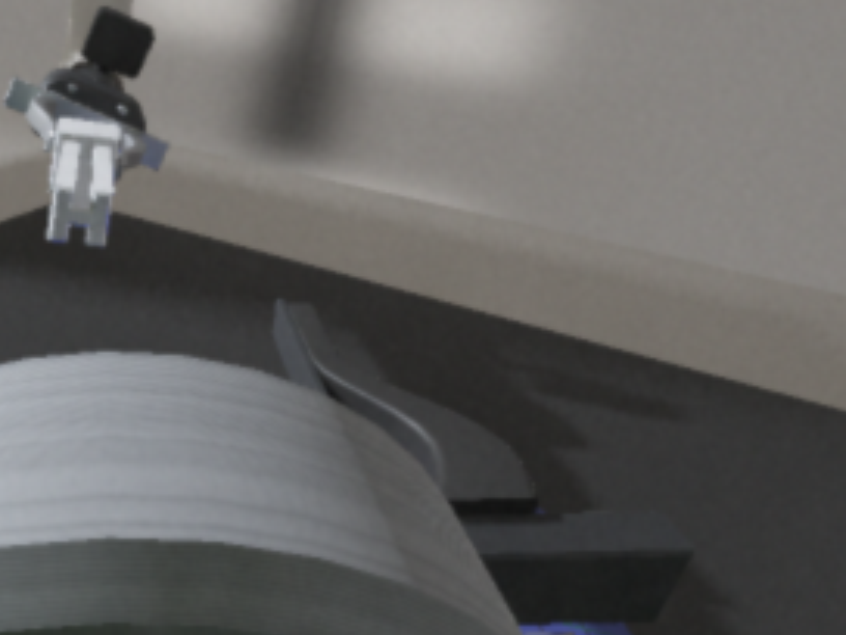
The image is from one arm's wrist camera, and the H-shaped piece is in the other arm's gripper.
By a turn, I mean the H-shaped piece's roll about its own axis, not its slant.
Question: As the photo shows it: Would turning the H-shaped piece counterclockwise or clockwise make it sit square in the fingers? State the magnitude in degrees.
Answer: Clockwise, 15°
